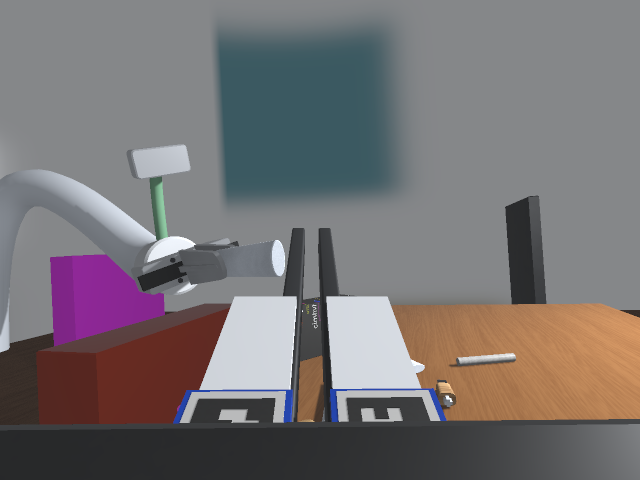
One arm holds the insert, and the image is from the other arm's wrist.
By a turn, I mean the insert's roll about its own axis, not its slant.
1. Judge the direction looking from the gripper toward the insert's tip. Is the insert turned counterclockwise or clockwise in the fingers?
Counterclockwise
